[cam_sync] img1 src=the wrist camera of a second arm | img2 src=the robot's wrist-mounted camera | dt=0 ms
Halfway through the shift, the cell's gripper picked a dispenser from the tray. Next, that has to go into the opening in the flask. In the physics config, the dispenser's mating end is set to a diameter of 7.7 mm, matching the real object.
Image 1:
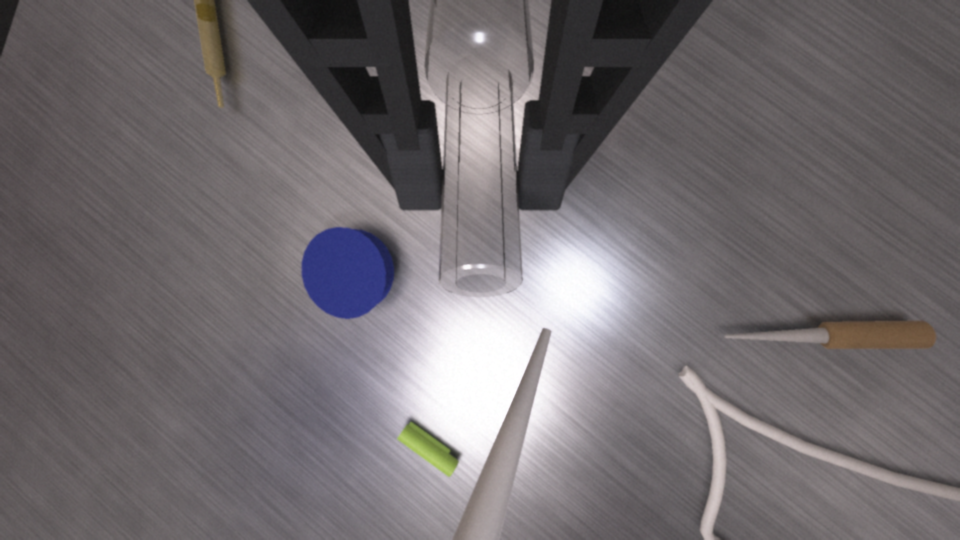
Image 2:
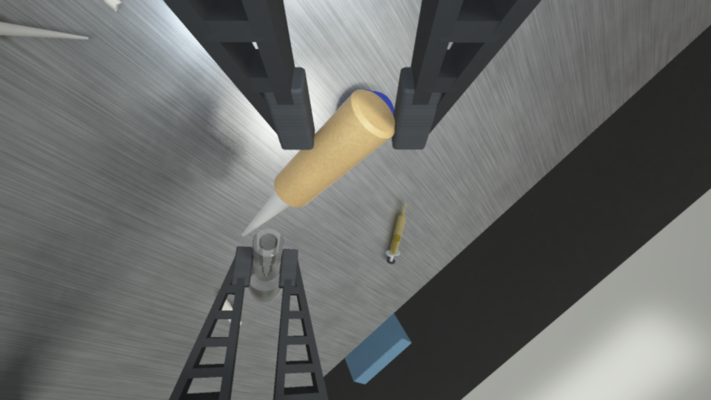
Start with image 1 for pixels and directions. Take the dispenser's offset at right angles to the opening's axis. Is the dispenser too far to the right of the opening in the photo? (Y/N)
Y
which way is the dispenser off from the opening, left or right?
right
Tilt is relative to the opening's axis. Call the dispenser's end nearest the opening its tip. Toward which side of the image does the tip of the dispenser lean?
Right
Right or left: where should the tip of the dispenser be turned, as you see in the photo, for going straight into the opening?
left
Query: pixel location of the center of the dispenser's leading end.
[547, 329]
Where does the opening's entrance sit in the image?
[480, 283]
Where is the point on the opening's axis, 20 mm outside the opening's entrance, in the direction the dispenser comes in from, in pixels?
[481, 410]
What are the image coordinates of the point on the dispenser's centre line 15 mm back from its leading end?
[515, 424]
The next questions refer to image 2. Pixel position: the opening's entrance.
[268, 241]
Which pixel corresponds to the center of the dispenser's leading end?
[243, 234]
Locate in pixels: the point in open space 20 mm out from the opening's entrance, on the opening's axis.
[269, 224]
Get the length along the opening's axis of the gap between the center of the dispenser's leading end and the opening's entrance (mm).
8.0 mm
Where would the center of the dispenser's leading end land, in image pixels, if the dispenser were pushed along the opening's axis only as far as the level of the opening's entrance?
[244, 241]
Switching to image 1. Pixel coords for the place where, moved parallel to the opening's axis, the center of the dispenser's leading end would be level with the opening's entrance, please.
[543, 282]
